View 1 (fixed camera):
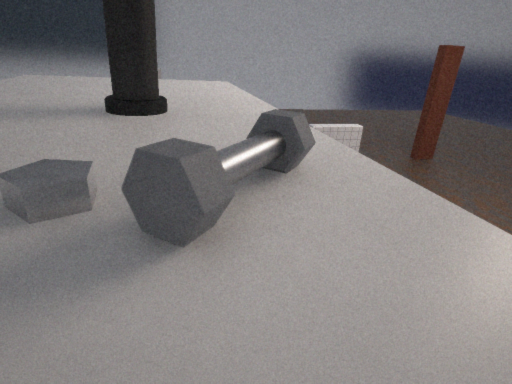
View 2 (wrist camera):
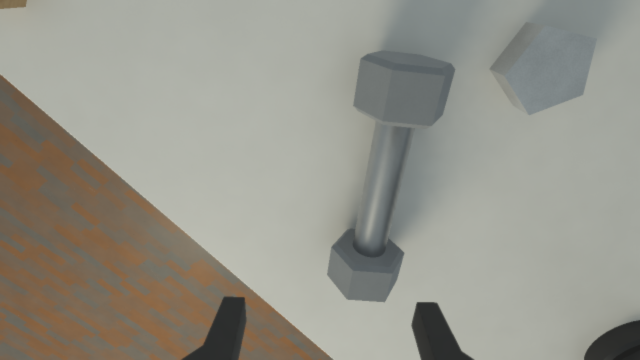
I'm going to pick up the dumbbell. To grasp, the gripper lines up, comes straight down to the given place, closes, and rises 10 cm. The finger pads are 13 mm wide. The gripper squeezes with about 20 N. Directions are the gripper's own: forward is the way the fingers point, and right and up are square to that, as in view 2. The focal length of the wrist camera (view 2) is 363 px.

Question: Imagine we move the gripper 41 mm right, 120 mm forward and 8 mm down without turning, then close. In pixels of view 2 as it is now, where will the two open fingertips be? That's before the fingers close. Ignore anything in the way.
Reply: (337, 178) and (429, 182)

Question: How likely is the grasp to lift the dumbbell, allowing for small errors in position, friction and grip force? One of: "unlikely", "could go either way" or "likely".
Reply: likely
